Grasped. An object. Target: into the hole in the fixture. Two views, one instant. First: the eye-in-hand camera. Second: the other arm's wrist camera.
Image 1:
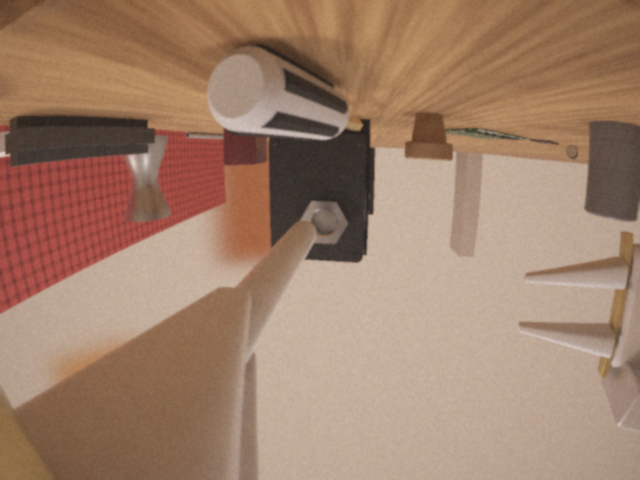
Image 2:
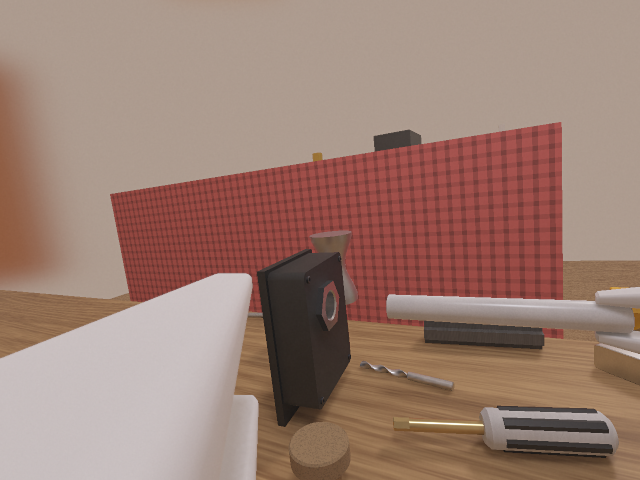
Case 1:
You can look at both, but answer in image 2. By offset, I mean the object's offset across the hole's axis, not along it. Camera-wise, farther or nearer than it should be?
Farther
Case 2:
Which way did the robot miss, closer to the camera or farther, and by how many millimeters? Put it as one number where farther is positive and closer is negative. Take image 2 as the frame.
+6.1 mm
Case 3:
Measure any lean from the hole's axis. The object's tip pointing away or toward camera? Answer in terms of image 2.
away
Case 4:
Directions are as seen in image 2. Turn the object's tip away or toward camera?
toward
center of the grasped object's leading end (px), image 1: (303, 233)
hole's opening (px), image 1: (323, 222)
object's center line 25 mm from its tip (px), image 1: (295, 244)
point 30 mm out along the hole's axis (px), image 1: (316, 232)
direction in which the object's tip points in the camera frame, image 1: [0.15, -0.23, 0.96]
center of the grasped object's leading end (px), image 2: (389, 306)
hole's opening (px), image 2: (331, 305)
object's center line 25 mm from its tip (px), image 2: (426, 308)
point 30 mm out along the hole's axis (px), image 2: (371, 306)
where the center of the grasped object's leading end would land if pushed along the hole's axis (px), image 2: (334, 304)
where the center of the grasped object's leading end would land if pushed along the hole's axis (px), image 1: (315, 220)
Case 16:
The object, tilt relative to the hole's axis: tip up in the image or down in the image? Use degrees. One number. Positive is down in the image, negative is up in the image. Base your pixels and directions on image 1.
0
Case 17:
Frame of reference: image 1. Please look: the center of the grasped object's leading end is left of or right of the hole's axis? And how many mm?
5.9 mm left
